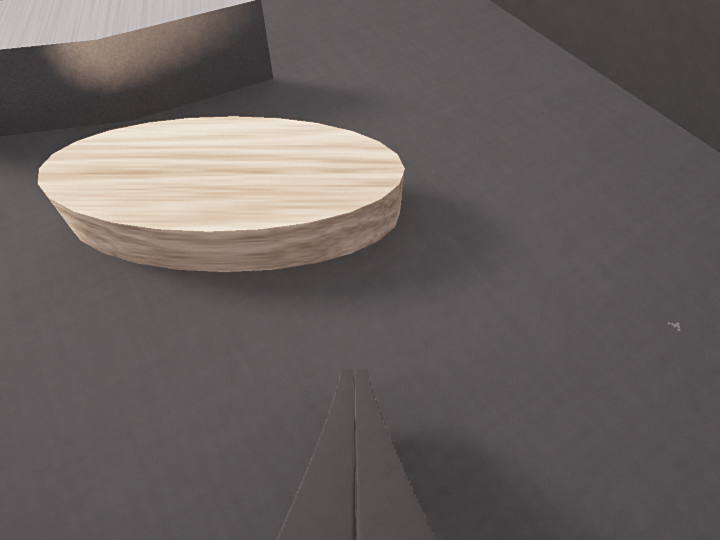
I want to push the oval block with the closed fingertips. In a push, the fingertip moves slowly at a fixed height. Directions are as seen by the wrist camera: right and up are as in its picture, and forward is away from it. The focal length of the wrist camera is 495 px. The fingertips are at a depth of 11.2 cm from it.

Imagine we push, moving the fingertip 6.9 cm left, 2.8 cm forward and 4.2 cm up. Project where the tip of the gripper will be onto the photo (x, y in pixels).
(113, 227)

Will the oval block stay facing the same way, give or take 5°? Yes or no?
No

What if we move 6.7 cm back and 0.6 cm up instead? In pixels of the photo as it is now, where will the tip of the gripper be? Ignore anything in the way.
(346, 526)

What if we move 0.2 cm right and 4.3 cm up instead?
(363, 208)
